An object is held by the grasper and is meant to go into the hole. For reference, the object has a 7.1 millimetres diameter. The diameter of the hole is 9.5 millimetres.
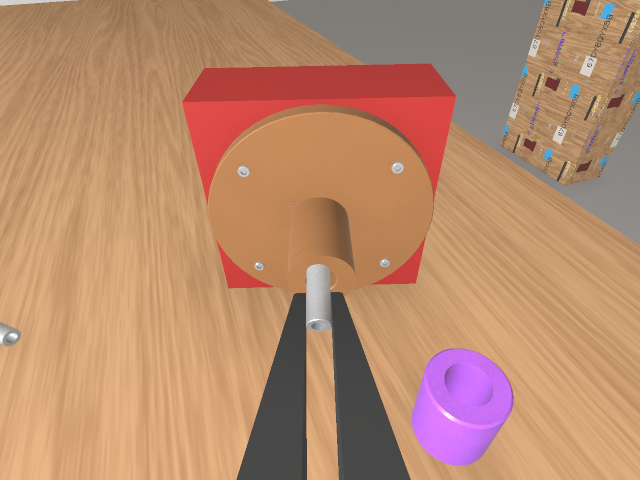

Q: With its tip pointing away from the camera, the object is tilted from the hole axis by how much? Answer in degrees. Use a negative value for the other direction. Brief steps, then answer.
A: If it were straight, the object would be seen about 45° from end-on
It's seen about 54° from end-on
Its back end leans 54 - 45 = 9° away from the camera, so its tip points toward the camera
=> -9
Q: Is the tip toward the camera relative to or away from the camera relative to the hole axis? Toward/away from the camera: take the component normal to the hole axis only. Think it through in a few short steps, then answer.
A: Tip at [318, 271], hole at [321, 280]
Gap along the axis ≈ 3.1 mm
Pushed straight in, it lands at [318, 264]
Its miss has a component of 16.7 px toward the camera
Scale that way ≈ 2.24 px/mm
Offset = 16.7 / 2.24 = 7.5 mm
=> Toward
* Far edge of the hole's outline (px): [321, 290]
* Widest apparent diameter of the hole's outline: 30 px
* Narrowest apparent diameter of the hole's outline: 20 px
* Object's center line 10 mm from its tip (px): [318, 299]
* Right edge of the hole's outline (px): [336, 280]
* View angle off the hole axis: 47 deg
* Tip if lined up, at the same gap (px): [321, 287]
